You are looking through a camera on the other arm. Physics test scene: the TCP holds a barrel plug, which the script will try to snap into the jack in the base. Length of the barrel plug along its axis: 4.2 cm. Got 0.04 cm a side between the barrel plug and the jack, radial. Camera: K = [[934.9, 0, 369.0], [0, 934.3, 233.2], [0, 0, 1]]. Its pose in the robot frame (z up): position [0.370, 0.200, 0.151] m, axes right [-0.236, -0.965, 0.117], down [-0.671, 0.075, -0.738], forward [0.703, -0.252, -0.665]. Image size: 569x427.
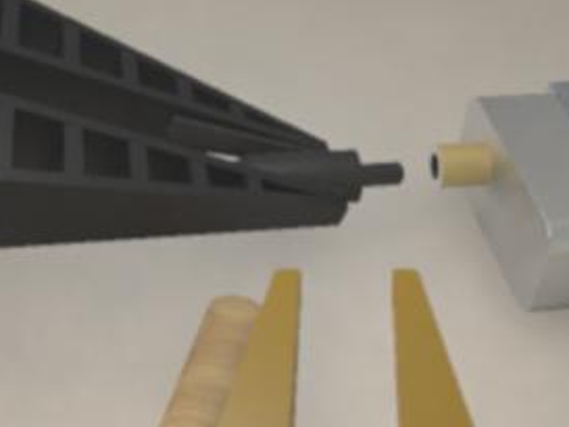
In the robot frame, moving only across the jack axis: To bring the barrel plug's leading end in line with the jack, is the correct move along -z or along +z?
+z
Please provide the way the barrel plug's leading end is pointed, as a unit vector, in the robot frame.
[0.00, -1.00, 0.00]
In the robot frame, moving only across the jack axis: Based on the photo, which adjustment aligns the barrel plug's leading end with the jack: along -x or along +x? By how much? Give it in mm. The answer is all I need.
1 mm -x
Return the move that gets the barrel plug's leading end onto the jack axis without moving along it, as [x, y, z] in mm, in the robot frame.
[-1.3, 0.0, 2.5]
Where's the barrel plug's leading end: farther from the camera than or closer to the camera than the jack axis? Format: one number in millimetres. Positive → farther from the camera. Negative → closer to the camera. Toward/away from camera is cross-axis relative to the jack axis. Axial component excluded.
3
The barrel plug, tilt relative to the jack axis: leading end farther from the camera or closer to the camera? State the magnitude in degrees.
0.0°
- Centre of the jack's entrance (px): (435, 166)
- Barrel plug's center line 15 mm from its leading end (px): (339, 177)
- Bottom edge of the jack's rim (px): (435, 179)
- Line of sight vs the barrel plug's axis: 73.2°
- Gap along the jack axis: 7 mm
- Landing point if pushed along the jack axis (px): (431, 171)
